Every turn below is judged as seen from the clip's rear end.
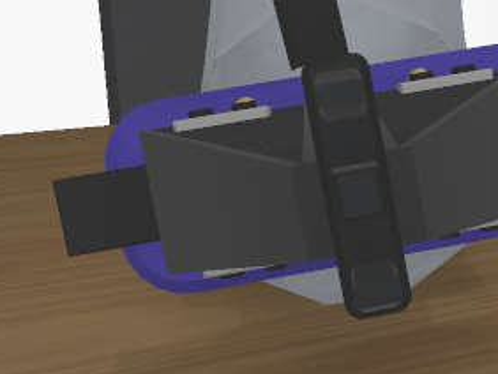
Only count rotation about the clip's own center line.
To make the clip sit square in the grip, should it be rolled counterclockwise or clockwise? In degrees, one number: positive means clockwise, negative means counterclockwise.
0
